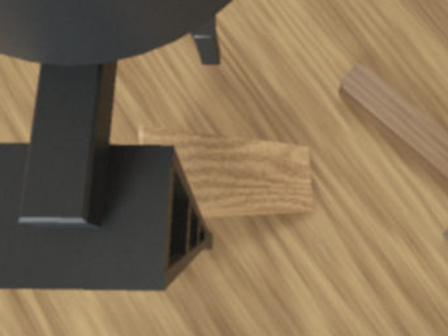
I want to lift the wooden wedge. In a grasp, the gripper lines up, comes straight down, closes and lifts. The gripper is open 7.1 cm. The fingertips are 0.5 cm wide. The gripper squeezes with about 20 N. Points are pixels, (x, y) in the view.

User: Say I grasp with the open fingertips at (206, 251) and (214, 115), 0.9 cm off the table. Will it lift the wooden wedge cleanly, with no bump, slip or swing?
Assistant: Yes
